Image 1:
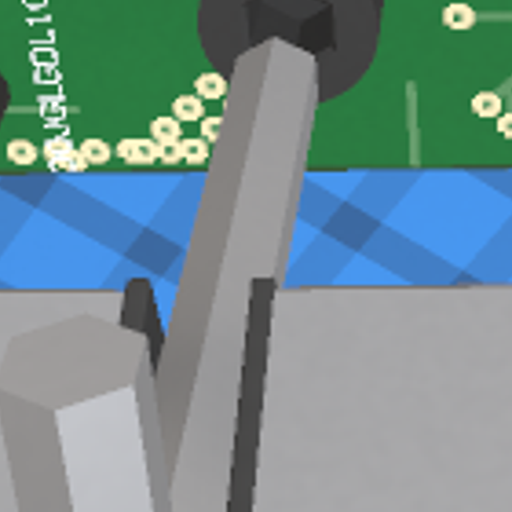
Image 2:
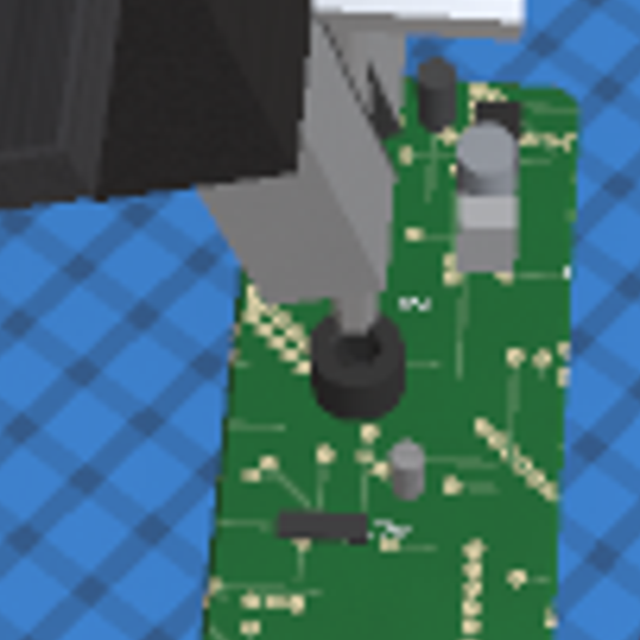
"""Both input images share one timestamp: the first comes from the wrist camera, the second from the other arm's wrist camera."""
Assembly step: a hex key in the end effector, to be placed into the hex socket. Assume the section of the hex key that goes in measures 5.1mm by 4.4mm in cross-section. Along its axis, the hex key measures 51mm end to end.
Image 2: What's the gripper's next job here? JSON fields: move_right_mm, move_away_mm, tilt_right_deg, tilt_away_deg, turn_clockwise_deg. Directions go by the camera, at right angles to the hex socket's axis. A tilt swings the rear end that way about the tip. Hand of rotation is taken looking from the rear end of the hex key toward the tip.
{"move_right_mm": 0.0, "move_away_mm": 0.0, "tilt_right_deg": 0, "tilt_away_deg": 0, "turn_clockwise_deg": 0}
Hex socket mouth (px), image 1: [288, 28]
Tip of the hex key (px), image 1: [278, 73]
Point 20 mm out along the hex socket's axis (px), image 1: [248, 215]
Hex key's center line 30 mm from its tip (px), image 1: [205, 406]
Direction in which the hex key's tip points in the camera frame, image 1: [-0.01, -0.54, 0.84]
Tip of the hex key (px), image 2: [354, 317]
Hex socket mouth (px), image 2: [356, 346]
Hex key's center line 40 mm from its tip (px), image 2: [342, 66]
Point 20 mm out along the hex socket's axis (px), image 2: [349, 234]
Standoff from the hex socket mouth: 5.5 mm
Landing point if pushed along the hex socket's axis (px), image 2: [356, 346]
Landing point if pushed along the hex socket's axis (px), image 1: [288, 27]
